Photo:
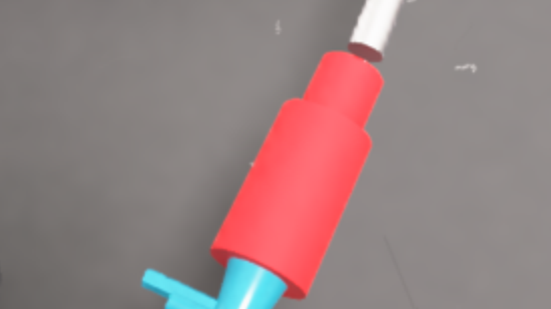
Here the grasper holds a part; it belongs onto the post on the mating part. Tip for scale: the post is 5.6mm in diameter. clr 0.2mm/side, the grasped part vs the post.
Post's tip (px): (365, 52)
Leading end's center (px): (353, 69)
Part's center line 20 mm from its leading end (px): (294, 195)
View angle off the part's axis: 67.2°
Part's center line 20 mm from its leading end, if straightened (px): (302, 197)
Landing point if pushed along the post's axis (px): (359, 55)
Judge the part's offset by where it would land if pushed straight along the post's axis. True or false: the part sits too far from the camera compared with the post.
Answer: True
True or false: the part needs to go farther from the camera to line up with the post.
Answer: False
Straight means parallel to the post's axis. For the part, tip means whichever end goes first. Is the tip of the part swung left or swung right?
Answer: It's swung right.
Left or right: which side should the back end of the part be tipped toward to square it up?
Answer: Right
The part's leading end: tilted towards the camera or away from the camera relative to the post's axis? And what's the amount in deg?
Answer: 1.5° towards
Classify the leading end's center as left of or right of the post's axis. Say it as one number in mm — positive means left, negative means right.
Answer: 0.6
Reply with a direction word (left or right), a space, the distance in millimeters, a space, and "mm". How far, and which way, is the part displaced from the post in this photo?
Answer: left 0.6 mm
